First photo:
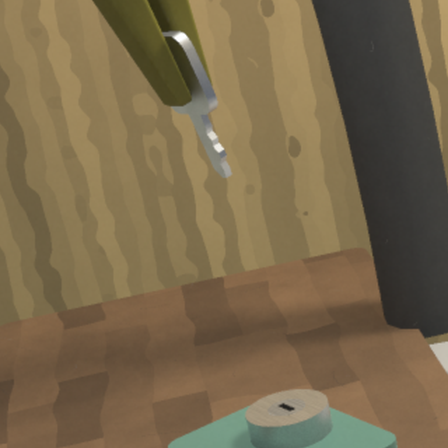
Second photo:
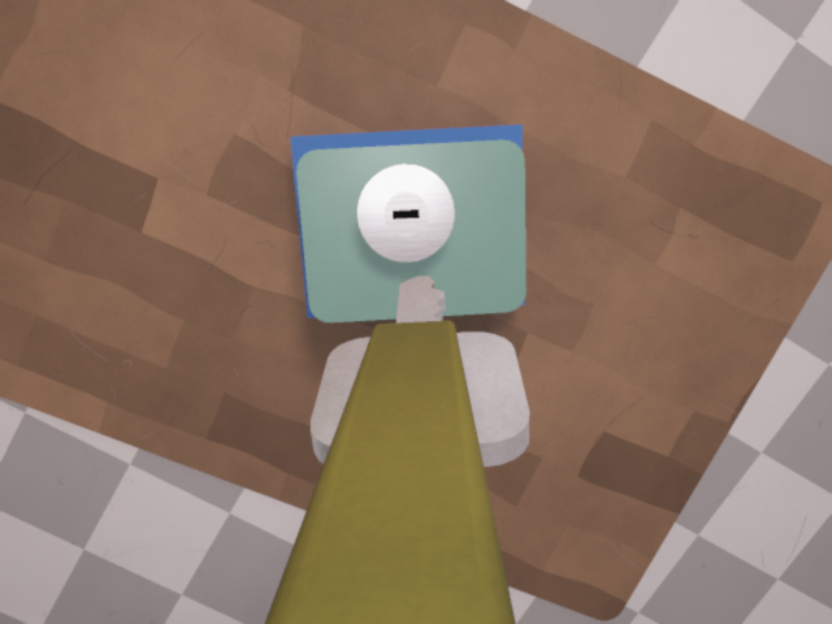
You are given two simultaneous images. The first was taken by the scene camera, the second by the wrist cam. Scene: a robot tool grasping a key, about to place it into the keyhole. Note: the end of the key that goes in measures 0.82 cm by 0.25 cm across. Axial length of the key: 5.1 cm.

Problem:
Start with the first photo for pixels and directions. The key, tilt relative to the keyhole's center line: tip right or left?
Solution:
right
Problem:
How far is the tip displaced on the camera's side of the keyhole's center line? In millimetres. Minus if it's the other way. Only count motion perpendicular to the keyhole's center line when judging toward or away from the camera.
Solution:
+2.9
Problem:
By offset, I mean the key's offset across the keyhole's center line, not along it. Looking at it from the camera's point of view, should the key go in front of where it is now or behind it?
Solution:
behind
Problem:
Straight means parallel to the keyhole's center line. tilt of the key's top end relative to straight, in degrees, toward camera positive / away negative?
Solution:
+3°
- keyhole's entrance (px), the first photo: [286, 407]
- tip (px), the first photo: [227, 176]
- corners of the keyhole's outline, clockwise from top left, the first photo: [277, 406], [283, 403], [296, 408], [290, 411]
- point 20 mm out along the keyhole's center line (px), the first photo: [276, 358]
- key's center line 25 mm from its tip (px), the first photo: [195, 108]
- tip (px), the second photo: [422, 282]
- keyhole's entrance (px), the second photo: [406, 214]
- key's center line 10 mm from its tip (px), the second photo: [422, 305]
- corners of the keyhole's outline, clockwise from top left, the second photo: [392, 210], [419, 209], [419, 218], [392, 219]
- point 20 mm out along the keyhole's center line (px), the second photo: [407, 220]
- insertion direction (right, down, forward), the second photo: [-0.04, -0.24, 0.97]
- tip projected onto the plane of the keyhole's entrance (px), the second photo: [409, 228]
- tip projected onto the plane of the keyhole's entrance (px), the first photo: [278, 412]
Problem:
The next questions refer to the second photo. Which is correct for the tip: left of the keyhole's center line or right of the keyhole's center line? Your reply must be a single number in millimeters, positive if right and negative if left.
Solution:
+1.1
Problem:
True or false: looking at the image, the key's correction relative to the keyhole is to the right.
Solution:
False
